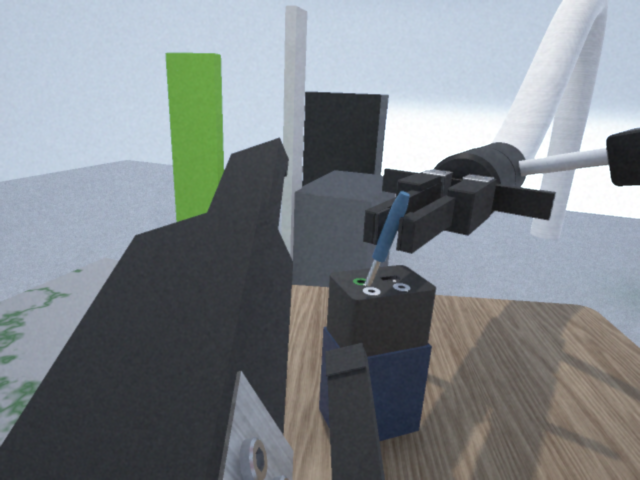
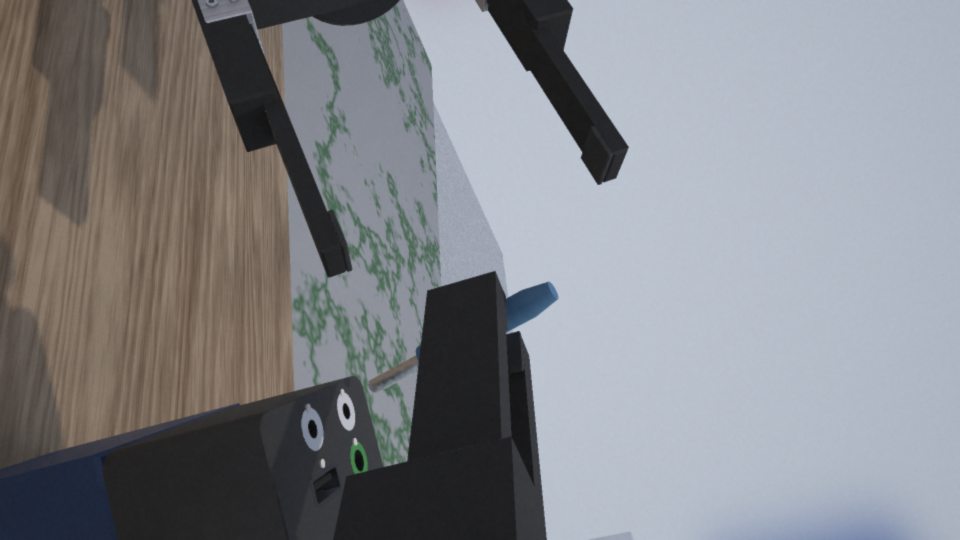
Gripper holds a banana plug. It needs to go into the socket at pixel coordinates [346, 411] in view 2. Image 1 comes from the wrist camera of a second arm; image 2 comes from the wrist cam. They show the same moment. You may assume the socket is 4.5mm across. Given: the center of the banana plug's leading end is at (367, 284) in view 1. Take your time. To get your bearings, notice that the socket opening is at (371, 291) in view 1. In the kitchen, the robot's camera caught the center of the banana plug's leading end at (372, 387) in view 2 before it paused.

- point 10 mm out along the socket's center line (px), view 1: (373, 275)
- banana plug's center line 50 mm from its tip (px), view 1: (399, 206)
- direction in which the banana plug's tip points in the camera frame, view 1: [-0.26, 0.85, 0.45]
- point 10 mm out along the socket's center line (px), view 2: (380, 402)
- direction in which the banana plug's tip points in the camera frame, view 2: [-0.82, 0.47, 0.33]
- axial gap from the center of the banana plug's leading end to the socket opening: 6.6 mm
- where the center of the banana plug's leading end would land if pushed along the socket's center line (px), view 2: (349, 392)
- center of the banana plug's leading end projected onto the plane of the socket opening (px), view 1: (366, 295)
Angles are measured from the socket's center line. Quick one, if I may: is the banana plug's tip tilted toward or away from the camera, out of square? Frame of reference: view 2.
Away
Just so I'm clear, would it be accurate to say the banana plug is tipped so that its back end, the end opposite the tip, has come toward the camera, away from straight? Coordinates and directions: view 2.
Yes
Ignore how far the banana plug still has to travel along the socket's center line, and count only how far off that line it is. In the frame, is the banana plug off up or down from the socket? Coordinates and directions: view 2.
up
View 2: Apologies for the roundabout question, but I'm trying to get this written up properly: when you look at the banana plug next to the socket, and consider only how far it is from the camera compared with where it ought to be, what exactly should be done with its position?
Move it closer to the camera
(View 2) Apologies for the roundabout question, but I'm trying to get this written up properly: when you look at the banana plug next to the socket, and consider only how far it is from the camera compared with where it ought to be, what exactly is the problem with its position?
It's too far from the camera
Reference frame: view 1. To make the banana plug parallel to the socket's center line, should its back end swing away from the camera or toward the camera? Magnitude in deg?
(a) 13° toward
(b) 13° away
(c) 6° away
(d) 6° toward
c
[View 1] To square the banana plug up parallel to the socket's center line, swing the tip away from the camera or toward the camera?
toward
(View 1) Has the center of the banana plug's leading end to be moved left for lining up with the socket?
no
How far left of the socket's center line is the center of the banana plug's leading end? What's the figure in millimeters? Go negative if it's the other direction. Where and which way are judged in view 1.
2.4
